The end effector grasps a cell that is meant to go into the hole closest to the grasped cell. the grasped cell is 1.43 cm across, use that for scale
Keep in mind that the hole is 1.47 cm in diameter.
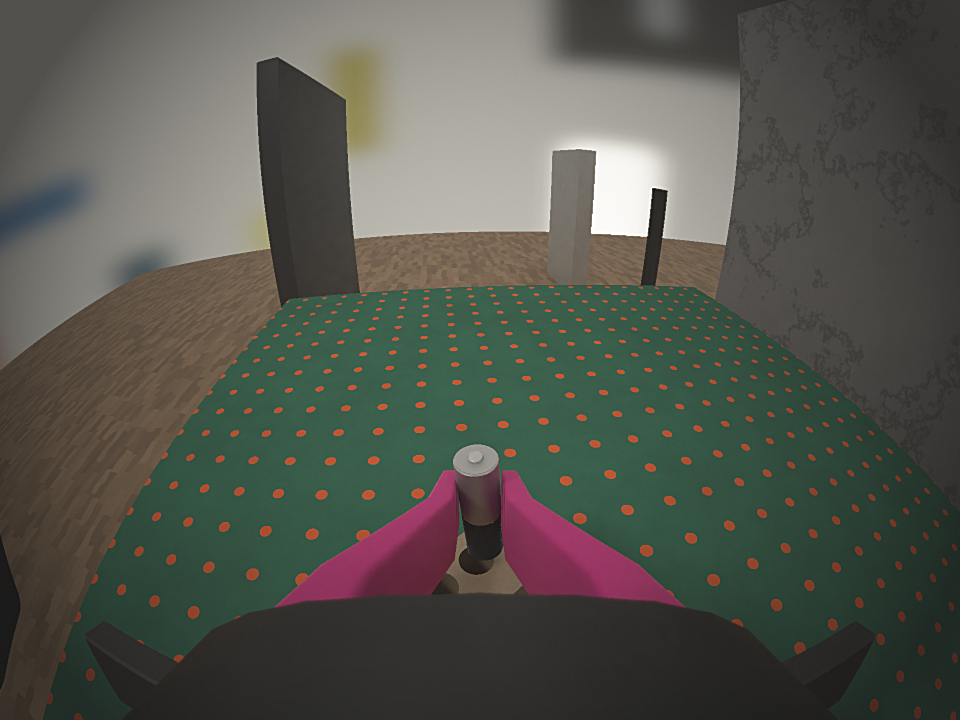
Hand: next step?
Swing the cell's top 4° right, pivoting on its tip. Move the cell 4 mm left and 1 mm to the near side. Then guide it straight in.
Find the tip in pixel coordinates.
(485, 546)
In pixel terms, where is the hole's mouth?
(476, 559)
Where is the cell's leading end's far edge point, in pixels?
(484, 532)
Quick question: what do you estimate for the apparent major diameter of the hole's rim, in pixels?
36 px
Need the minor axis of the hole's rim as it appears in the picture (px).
29 px
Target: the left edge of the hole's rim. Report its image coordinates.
(458, 559)
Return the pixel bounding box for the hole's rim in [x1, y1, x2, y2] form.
[458, 545, 494, 574]
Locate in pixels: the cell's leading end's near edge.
(485, 561)
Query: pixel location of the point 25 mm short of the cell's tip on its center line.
(481, 508)
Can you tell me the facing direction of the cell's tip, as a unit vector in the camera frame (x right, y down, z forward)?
[0.07, 0.87, 0.49]
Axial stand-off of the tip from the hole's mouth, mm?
9 mm
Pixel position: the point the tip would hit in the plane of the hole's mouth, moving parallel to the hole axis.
(484, 556)
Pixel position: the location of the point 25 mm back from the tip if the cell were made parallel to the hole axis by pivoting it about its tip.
(485, 508)
